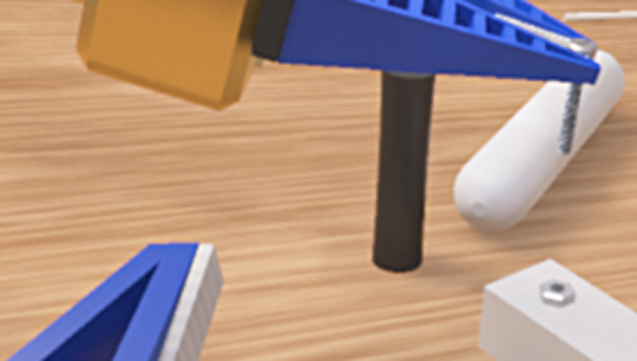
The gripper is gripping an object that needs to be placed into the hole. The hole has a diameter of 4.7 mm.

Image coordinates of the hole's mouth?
(557, 287)
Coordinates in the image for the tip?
(563, 151)
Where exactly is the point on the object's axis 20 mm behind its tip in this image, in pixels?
(575, 84)
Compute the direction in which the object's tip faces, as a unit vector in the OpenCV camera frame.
[-0.17, 0.84, 0.51]
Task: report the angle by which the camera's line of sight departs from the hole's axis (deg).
57.8
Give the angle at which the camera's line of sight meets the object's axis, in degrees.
63.7
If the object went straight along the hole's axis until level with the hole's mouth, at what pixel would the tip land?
(545, 285)
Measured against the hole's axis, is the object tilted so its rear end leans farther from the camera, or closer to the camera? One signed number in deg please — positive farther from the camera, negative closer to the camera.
-0.6
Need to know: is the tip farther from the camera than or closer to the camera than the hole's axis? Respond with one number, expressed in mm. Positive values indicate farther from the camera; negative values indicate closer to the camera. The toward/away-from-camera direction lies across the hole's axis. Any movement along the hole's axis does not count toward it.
0.5
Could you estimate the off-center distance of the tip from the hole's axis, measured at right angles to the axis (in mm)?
3.7
